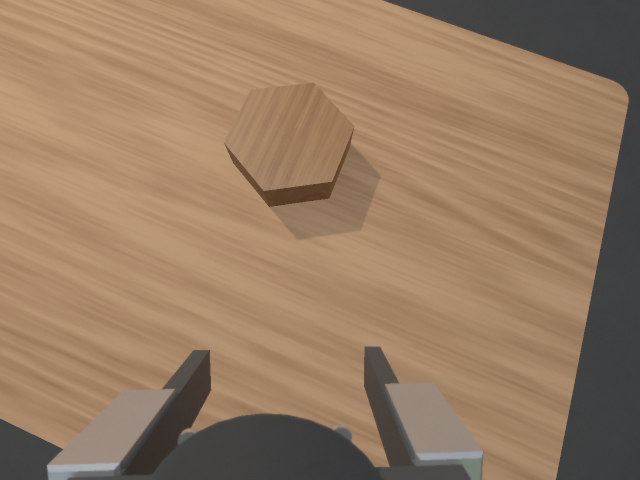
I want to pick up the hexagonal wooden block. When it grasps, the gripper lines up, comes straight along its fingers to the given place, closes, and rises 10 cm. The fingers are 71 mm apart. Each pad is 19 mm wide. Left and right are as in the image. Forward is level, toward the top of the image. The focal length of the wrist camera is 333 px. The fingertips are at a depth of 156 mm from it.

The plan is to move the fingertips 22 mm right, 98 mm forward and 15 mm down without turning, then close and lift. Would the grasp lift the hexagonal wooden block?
No

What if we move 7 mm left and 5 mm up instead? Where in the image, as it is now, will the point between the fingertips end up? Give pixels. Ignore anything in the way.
(271, 367)

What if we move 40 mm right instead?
(372, 366)

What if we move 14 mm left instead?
(257, 366)

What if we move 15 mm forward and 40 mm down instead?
(292, 331)

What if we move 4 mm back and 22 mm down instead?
(290, 369)
